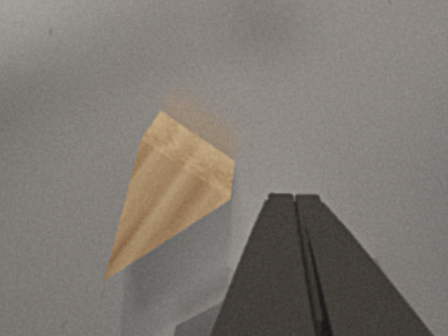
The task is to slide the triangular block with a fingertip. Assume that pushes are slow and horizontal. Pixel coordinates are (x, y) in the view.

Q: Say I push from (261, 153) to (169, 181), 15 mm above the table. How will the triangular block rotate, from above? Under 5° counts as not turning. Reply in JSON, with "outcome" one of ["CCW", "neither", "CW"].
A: {"outcome": "CW"}
